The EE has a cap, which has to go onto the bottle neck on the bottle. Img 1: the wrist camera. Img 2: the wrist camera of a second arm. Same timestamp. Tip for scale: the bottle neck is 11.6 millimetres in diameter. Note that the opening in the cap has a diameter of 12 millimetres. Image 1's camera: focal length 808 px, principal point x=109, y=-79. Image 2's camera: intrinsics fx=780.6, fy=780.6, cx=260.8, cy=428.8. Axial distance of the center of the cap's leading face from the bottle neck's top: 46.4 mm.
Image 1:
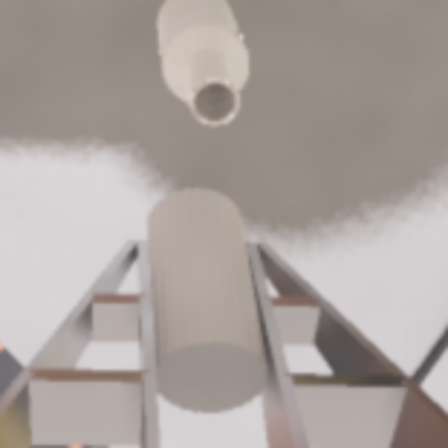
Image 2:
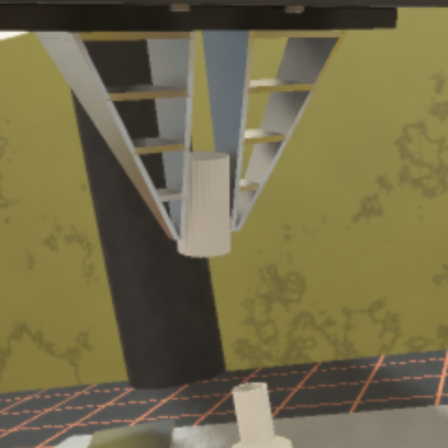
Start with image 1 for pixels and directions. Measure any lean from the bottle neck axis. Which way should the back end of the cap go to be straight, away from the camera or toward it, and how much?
Toward the camera, 15 degrees.

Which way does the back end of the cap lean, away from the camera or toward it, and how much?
Away from the camera, 15 degrees.

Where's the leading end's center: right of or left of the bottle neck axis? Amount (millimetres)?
left, 8.5 mm

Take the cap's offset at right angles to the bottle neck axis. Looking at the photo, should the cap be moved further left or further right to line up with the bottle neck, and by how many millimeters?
Further right, 8.5 mm
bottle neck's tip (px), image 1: x=215, y=102
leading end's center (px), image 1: x=193, y=222
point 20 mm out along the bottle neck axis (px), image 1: x=225, y=144
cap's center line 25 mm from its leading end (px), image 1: x=208, y=359
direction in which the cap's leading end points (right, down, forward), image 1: [0.01, -0.46, 0.89]
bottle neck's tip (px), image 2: x=249, y=386
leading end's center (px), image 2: x=204, y=249
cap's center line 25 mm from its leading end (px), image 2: x=201, y=166
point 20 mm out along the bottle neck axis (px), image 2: x=239, y=327
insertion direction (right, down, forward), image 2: [0.16, 0.95, 0.27]
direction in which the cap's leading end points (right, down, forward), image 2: [-0.01, 0.88, 0.47]
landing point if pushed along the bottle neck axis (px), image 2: x=229, y=393
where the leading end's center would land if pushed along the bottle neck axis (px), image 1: x=177, y=105

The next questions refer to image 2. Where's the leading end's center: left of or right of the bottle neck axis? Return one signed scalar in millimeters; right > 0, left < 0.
-6.9

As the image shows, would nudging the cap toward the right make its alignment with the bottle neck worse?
No
